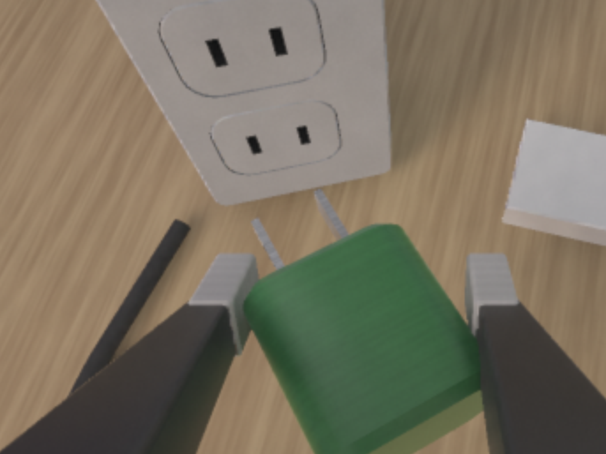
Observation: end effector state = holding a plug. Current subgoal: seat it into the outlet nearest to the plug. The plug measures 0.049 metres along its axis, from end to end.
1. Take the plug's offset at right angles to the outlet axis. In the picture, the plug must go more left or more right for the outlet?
More left
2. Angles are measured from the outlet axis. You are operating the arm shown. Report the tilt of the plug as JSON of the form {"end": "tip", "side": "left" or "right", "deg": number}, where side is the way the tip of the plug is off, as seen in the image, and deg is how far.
{"end": "tip", "side": "left", "deg": 16}
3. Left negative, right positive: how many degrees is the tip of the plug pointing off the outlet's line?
-16°
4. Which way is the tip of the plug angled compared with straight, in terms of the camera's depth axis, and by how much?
Away from the camera, 6°
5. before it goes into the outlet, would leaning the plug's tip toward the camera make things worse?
no
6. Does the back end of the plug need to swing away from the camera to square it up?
Yes
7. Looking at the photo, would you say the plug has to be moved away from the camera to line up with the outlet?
No
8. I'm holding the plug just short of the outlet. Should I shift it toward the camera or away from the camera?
I should shift it toward the camera.
